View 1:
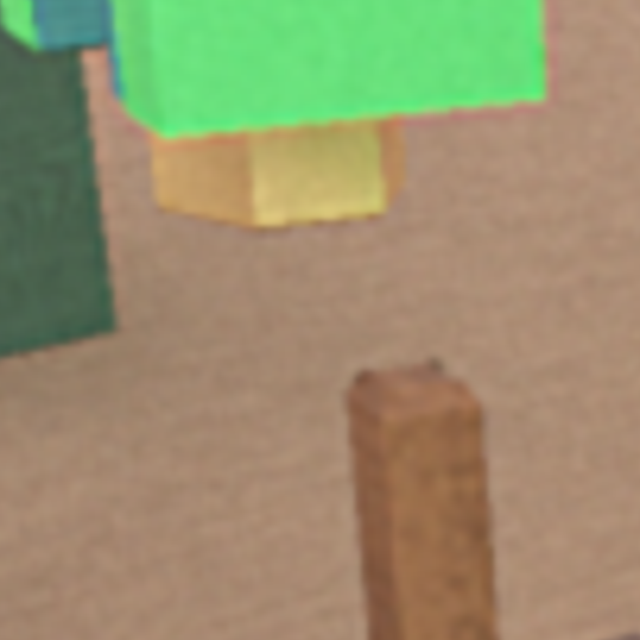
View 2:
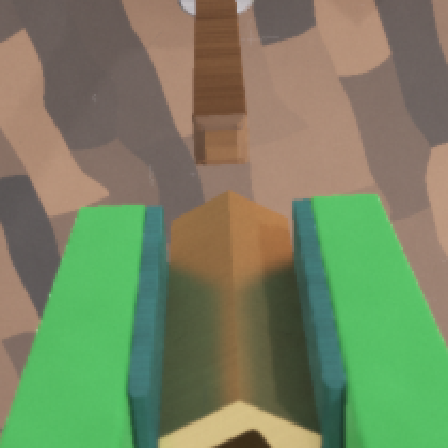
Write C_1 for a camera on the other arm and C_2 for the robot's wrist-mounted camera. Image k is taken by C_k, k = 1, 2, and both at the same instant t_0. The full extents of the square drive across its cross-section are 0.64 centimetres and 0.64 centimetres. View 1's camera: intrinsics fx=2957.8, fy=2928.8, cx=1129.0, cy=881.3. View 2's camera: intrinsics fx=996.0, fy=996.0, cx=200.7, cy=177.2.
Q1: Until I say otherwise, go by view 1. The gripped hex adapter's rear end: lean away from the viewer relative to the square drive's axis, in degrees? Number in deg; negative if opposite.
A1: 0

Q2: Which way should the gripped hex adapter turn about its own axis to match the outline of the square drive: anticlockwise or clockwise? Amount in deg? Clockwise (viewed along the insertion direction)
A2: 29° clockwise

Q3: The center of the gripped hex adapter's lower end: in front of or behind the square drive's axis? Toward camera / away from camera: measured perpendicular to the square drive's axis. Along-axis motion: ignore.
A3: in front

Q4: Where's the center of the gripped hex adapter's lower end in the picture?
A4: [285, 198]

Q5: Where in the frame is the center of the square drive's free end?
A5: [411, 375]

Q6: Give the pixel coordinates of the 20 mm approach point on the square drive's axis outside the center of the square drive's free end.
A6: [384, 33]

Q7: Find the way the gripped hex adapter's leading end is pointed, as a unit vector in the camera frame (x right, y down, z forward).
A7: [-0.04, 0.88, 0.47]

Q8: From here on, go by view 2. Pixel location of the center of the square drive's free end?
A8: [221, 145]

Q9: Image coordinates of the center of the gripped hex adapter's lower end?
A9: [230, 246]

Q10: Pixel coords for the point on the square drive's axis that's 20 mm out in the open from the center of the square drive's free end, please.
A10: [224, 233]

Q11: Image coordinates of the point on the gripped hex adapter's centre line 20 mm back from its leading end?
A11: [235, 362]

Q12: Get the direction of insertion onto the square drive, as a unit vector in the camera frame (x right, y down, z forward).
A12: [0.00, -0.46, 0.89]

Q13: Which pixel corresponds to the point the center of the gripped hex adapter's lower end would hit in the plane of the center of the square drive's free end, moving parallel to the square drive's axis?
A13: [227, 196]

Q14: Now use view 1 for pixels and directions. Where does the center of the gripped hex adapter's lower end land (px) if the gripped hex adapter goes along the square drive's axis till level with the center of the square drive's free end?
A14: [304, 394]

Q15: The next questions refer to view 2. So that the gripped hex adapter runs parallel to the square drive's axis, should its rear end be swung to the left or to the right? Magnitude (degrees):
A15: 0°
